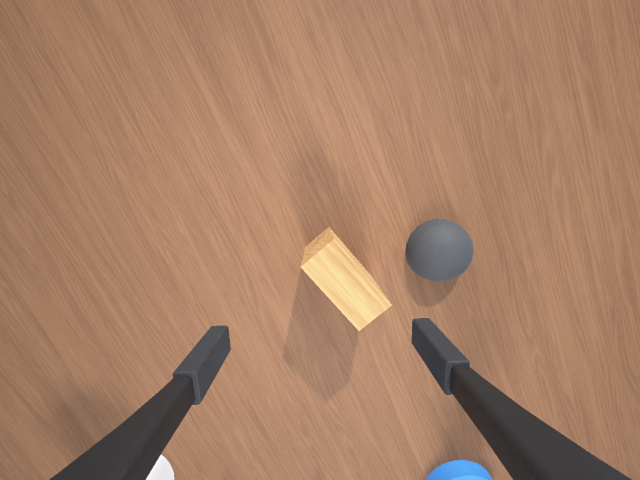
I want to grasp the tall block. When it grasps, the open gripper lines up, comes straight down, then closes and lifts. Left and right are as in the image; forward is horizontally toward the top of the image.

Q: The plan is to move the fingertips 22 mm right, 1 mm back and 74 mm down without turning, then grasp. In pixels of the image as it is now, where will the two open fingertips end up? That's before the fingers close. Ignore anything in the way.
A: (292, 284) and (402, 280)

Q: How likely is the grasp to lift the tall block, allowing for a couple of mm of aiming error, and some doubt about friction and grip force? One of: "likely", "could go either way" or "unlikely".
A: likely

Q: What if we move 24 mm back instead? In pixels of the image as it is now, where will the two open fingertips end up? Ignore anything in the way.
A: (233, 382) and (408, 376)

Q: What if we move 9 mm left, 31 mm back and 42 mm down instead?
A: (242, 343) and (371, 339)
